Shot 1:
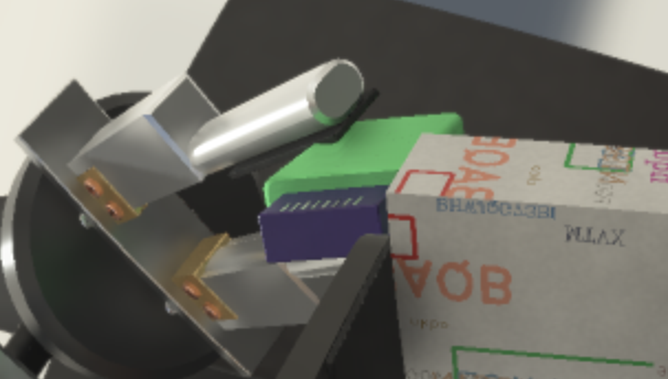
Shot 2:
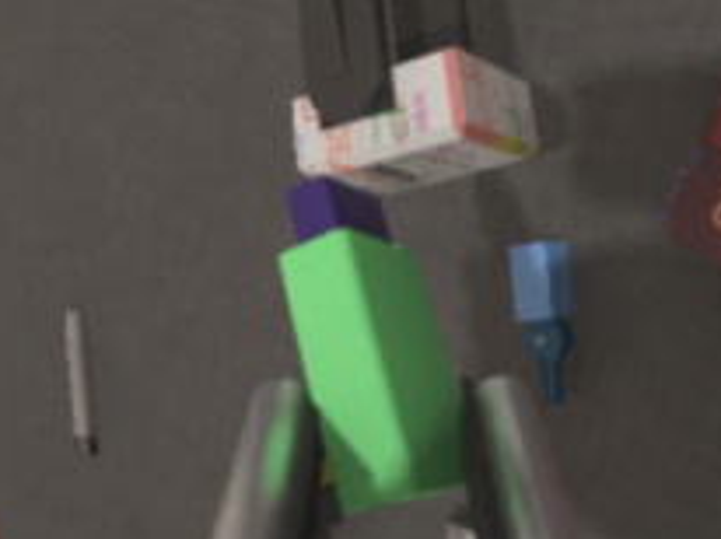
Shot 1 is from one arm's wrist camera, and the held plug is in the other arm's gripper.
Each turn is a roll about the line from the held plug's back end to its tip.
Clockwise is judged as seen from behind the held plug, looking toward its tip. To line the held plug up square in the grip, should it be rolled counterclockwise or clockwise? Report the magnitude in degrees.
clockwise, 29°

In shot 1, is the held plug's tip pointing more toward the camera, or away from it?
toward
